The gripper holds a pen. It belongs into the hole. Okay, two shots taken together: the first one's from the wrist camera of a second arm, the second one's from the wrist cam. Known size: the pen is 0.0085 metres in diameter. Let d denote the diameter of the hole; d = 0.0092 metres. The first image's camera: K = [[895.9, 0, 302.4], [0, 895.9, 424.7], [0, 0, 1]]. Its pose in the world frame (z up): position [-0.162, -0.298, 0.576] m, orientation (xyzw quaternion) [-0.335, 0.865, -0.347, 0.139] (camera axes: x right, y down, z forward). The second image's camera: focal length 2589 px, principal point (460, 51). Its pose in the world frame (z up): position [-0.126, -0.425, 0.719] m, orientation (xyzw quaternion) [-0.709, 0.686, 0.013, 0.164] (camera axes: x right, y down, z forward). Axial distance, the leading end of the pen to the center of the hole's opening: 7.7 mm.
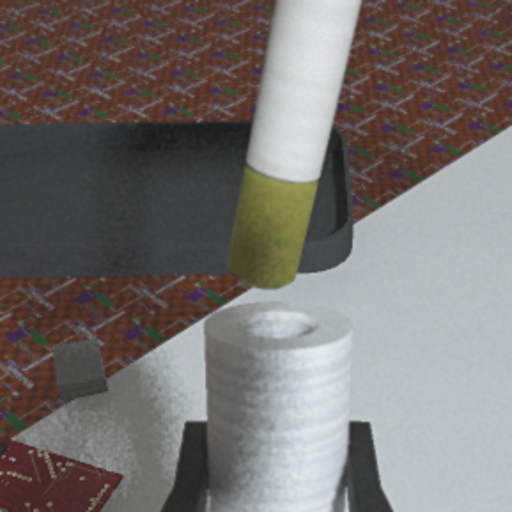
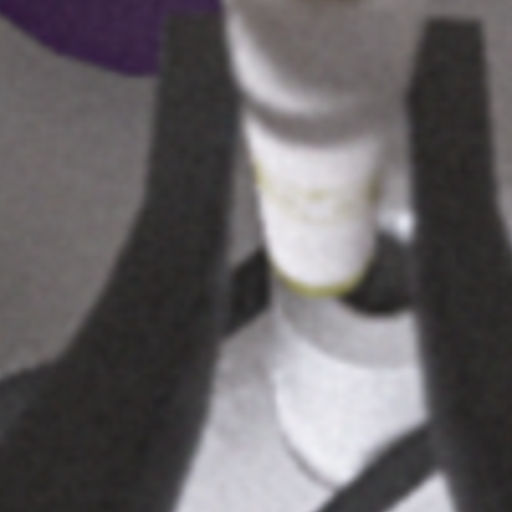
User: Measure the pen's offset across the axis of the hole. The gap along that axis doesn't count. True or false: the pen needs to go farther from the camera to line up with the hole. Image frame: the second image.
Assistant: True
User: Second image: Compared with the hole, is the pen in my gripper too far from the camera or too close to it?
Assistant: It's too close to the camera.
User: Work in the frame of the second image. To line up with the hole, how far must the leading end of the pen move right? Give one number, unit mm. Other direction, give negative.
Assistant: +5
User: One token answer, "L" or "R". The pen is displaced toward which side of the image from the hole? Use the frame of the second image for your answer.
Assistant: L
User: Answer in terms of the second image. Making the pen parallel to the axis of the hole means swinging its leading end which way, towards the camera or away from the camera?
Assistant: towards
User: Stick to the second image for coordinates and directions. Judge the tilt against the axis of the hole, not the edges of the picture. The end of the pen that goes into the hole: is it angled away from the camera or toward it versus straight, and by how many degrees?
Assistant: Away from the camera, 15°
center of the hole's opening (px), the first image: (278, 324)
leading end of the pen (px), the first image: (259, 277)
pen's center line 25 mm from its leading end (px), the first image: (304, 65)
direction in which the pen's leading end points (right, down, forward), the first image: [-0.22, 0.81, 0.55]
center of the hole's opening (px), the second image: (380, 265)
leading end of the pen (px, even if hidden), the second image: (320, 249)
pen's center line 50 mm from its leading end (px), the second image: (322, 175)
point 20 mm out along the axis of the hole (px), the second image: (387, 181)
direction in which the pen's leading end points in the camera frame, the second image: [-0.06, 0.17, 0.98]
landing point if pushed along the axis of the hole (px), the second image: (320, 279)
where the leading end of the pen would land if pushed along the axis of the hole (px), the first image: (260, 336)
